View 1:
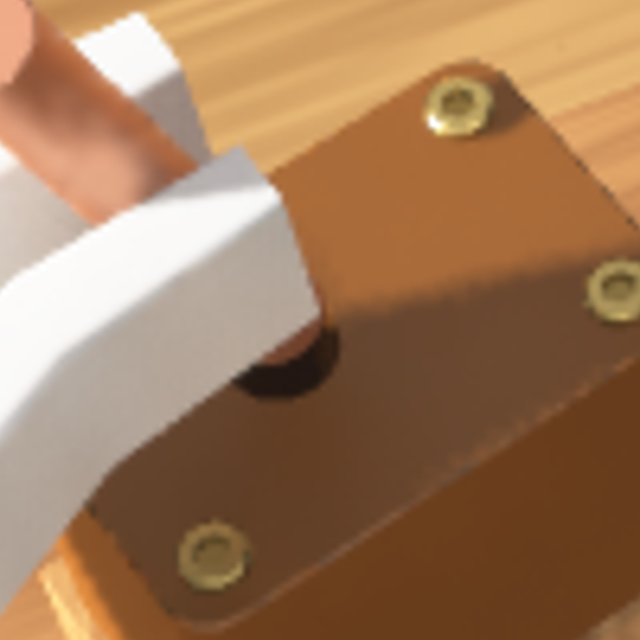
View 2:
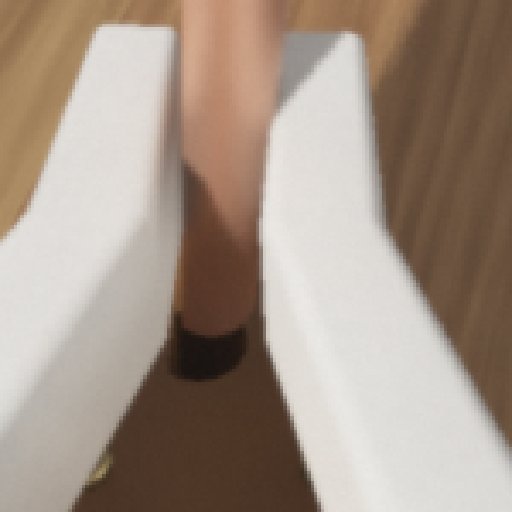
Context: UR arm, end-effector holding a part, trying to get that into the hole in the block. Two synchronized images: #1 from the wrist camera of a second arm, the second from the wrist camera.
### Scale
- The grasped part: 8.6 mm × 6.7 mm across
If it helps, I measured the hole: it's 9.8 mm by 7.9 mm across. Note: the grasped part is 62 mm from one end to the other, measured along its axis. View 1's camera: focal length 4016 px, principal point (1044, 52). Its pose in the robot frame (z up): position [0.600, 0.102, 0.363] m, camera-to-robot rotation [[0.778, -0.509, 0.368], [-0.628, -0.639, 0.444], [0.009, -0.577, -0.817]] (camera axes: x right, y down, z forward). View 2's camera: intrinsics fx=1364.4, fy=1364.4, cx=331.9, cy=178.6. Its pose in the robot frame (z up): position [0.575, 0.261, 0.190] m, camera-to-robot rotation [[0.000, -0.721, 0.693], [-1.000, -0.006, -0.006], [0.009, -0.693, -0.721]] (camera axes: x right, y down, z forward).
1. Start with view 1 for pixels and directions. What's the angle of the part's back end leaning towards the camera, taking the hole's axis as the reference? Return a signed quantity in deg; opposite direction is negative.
10
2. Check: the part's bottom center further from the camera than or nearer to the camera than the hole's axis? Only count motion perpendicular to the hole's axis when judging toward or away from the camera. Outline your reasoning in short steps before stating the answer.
View 1: bottom at (274, 314), hole at (281, 349)
View 2: bottom at (211, 296), hole at (200, 342)
Let g be the gap along the axis, d the offset away from view 1's camera, and s the offset to the right in view 1
s ≈ 0.2 mm
In view 1 it looks 2.9 mm out along the axis: 0.54 g + 0.84 d = 2.9
In view 2 it looks 1.5 mm across the axis (right is positive): -0.88 d + 0.47 s = 1.5
Solving: g = 7.9 mm, d = -1.6 mm
Answer: nearer
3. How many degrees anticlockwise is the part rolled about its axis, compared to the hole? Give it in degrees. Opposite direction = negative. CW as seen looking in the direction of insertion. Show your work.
Across its bottom, its midline runs from (232, 346) to (317, 281)
Matched to the hole, that would run from (233, 348) to (315, 280)
So it's rolled about 2° clockwise
Answer: -2
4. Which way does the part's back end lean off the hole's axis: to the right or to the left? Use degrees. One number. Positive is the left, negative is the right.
13
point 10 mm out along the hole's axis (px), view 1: (263, 286)
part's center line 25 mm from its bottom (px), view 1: (167, 214)
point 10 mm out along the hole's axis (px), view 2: (194, 281)
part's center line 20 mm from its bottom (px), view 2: (215, 205)
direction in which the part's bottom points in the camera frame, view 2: [-0.10, 0.47, 0.88]
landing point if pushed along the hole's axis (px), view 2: (215, 345)
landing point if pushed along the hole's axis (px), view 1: (289, 364)
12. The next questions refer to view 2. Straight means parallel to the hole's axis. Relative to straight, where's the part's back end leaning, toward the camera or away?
It's leaning toward the camera.
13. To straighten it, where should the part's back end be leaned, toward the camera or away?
It should be leaned away from the camera.
